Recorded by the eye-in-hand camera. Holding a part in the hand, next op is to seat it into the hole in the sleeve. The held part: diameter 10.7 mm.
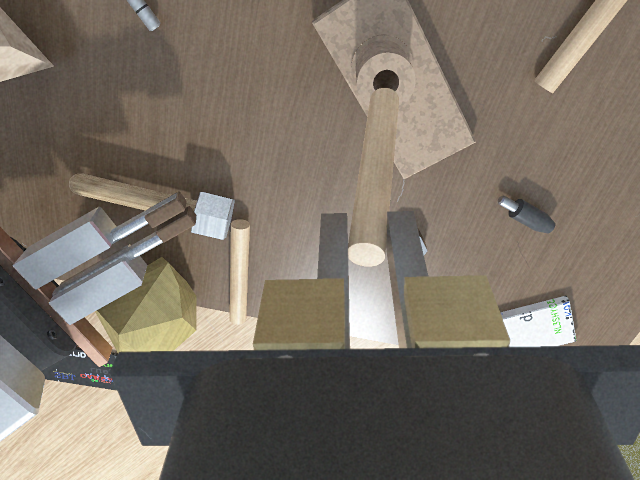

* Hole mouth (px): x=386, y=83
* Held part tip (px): x=384, y=100
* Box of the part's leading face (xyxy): [370, 87, 399, 112]
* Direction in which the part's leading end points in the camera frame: [0.15, -0.77, 0.62]
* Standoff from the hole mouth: 28.5 mm
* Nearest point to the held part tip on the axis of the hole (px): x=391, y=104
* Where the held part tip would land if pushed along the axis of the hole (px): x=379, y=79
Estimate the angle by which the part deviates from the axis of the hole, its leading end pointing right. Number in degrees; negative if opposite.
12
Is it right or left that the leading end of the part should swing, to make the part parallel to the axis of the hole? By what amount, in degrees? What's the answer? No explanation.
Left, 12 degrees
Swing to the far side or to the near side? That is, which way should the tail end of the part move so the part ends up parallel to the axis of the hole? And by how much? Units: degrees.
Near side, 15 degrees
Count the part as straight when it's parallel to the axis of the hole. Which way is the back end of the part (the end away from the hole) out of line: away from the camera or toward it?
Away from the camera
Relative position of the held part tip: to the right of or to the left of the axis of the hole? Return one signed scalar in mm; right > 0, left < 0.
-2.2
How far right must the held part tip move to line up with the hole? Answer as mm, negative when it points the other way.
2.2
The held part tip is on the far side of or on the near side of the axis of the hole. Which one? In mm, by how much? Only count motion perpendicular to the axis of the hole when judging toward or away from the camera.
Near side, 2.4 mm
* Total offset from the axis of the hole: 3.2 mm
